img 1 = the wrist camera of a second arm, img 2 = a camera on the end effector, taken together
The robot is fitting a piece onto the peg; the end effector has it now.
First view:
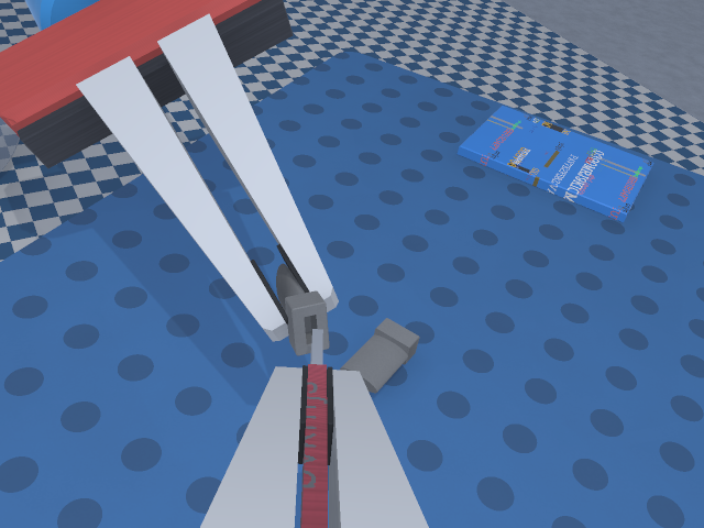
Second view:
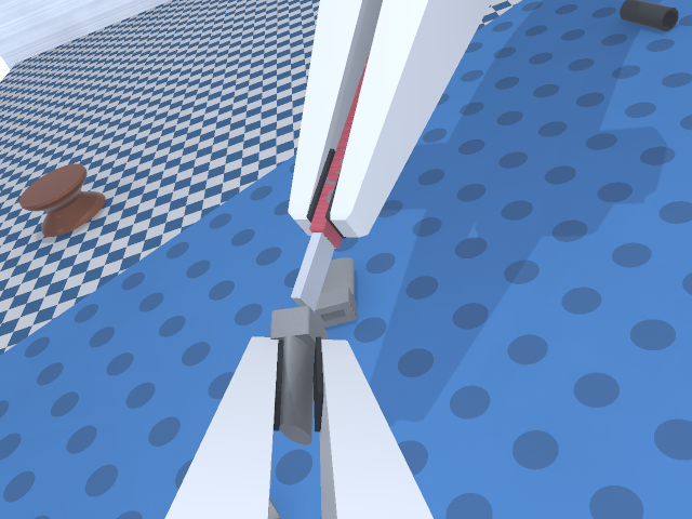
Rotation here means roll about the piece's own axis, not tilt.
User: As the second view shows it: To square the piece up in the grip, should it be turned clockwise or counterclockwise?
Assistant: Clockwise
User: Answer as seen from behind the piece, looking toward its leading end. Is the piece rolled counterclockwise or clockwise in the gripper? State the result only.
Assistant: Counterclockwise
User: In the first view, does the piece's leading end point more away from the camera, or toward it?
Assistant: Toward
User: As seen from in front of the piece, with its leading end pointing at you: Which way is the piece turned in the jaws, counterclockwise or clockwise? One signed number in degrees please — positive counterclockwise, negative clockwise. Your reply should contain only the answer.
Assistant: -21.4
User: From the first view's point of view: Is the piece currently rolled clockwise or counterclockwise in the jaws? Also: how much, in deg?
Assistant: 21.4 degrees clockwise
